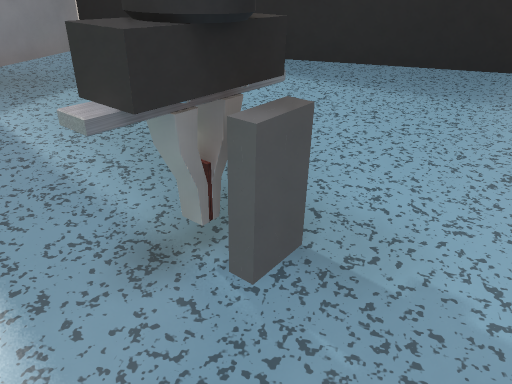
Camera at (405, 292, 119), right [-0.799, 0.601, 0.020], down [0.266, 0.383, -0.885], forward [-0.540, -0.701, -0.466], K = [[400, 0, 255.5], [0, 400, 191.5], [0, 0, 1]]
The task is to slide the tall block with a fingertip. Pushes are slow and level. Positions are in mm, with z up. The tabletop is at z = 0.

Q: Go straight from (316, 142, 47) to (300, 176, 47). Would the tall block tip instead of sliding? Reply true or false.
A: true
